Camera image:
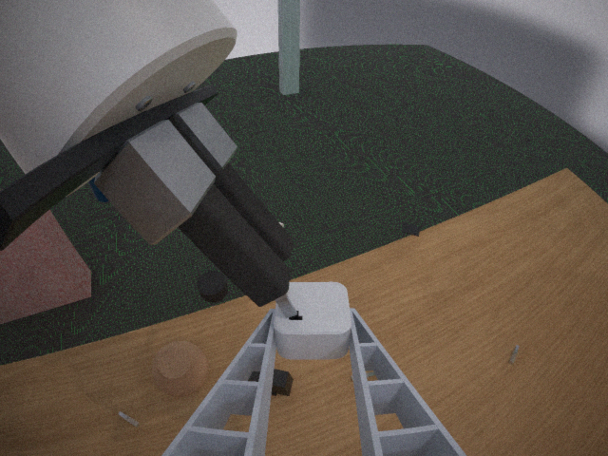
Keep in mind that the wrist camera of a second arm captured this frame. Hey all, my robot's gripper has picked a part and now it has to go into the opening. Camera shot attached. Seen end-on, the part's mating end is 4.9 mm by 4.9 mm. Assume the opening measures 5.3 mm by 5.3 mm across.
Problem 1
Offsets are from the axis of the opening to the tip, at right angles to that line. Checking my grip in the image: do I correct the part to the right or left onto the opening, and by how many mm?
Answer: Right, 1.5 mm

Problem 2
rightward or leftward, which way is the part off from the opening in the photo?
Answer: leftward

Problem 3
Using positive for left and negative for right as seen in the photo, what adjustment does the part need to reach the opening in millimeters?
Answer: -1.5 mm

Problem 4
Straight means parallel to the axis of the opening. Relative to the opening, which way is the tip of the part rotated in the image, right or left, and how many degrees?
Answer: Right, 22 degrees

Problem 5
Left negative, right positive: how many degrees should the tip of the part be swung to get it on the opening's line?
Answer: -22°

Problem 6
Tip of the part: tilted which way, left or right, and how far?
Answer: 22° to the right
